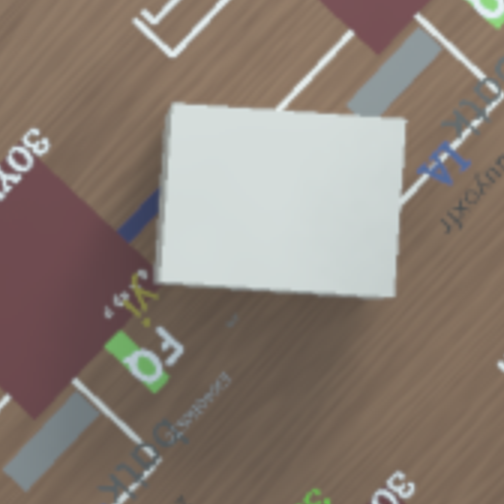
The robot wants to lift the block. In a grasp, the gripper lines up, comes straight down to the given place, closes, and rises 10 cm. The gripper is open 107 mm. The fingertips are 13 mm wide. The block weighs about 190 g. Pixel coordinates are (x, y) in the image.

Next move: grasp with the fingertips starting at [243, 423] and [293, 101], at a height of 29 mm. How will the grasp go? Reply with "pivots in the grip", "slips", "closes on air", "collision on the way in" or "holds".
holds
